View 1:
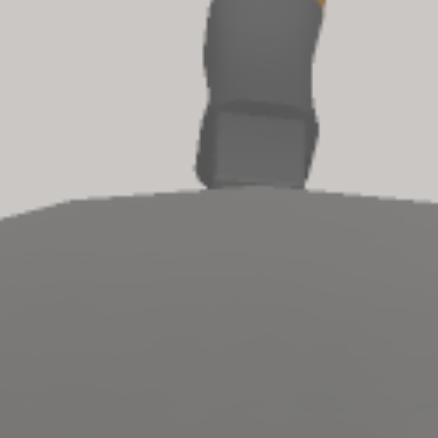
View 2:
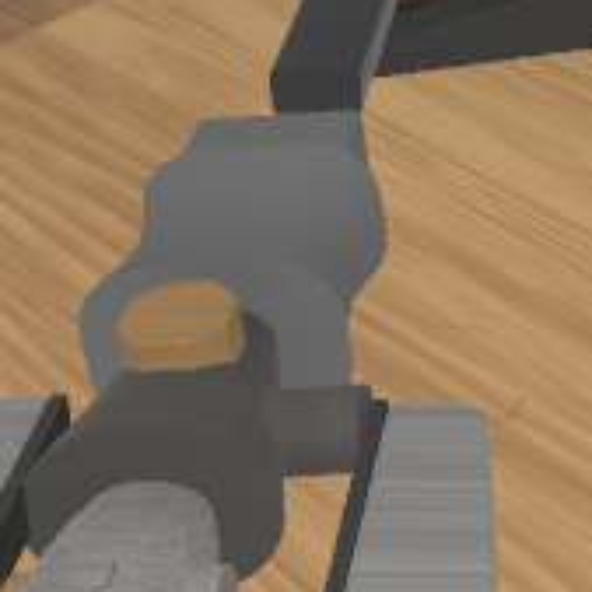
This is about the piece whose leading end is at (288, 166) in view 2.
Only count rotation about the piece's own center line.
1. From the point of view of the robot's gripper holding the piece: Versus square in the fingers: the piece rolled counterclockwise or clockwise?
Counterclockwise
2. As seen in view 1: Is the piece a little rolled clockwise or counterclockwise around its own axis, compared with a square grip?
Clockwise
